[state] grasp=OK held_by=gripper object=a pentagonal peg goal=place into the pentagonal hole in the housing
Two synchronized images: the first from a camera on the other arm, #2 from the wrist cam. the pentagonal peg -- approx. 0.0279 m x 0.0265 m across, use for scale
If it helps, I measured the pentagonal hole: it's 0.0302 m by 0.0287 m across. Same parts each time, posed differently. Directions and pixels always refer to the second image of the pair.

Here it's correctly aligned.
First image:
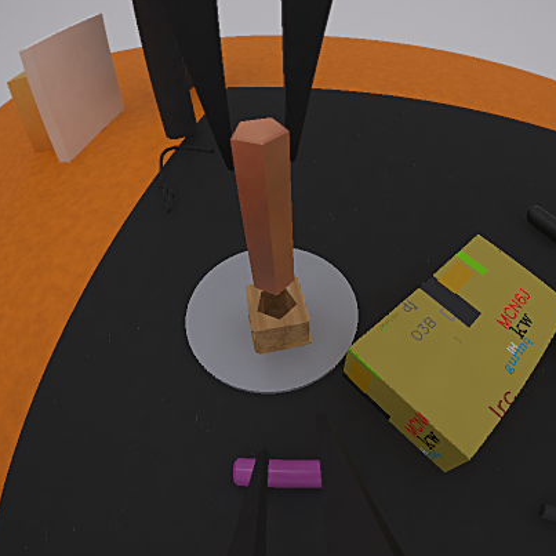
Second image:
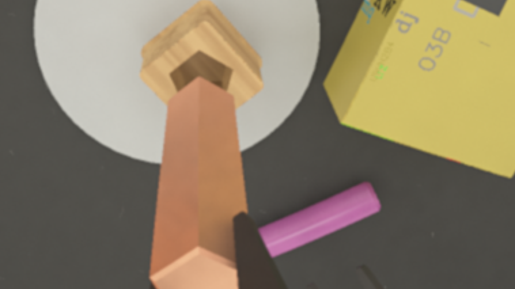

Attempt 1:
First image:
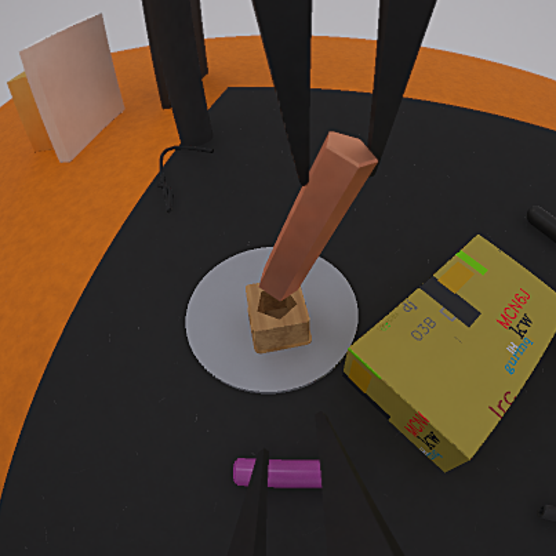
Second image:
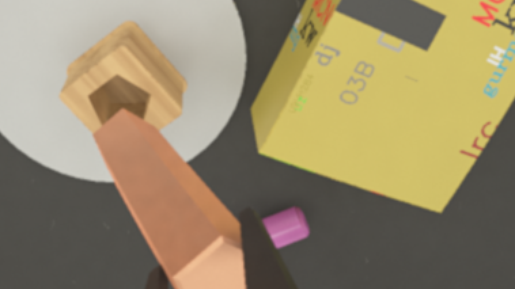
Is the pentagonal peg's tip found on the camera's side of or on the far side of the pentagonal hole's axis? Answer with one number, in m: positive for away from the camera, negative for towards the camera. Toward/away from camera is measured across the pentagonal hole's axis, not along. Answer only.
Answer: 0.0017
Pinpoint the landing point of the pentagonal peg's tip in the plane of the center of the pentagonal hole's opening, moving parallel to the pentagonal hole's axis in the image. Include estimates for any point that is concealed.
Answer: (130, 110)
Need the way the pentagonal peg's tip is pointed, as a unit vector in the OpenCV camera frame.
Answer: [-0.41, -0.13, 0.90]

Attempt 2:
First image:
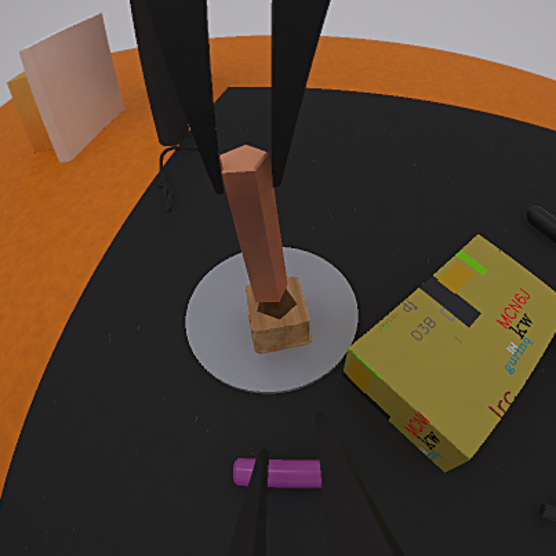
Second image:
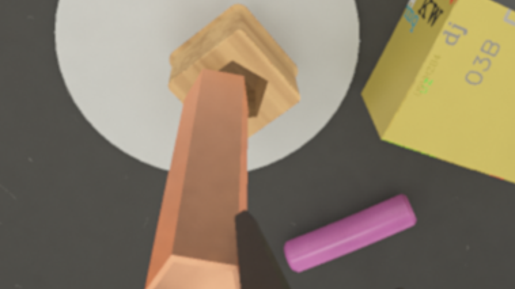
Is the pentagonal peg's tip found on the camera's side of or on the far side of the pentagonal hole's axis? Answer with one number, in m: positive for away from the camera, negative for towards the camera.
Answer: -0.0028
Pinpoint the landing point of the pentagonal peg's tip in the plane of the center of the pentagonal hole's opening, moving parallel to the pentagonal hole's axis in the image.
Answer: (218, 87)
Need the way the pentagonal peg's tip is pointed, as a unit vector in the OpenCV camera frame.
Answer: [0.01, -0.33, 0.94]

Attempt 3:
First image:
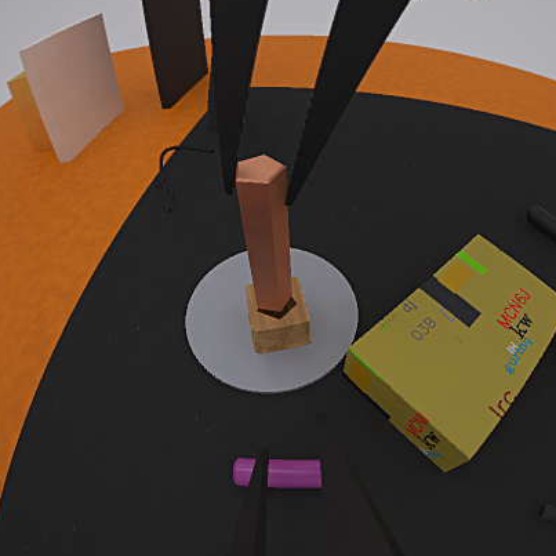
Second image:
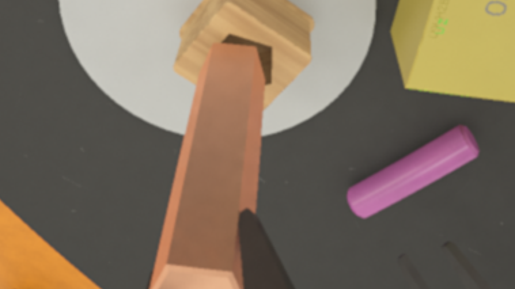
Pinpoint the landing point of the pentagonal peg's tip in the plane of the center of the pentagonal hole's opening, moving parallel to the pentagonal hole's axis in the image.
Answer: (233, 64)
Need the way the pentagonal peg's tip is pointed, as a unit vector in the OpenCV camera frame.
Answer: [0.07, -0.45, 0.89]

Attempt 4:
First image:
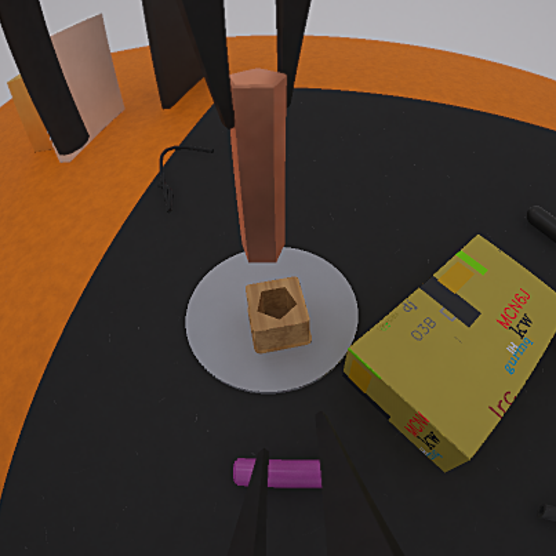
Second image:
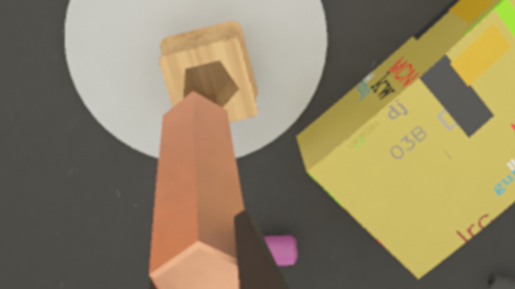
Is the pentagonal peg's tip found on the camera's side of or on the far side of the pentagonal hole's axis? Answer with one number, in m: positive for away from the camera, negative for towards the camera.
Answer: -0.0030
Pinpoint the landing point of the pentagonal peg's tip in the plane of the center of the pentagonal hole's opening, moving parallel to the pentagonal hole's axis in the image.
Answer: (198, 81)
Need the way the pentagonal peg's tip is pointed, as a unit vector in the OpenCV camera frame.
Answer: [-0.09, -0.20, 0.98]

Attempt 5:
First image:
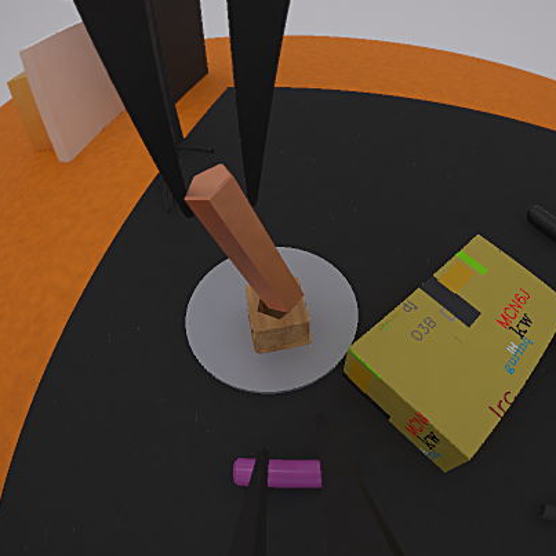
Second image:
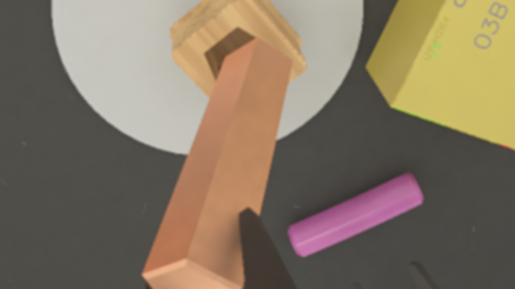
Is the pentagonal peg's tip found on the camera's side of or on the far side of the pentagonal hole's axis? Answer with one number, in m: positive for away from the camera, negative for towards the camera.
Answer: -0.0001
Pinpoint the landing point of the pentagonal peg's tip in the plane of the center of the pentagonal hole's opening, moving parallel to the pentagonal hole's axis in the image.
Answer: (258, 57)
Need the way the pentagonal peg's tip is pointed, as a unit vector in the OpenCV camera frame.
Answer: [0.18, -0.45, 0.87]
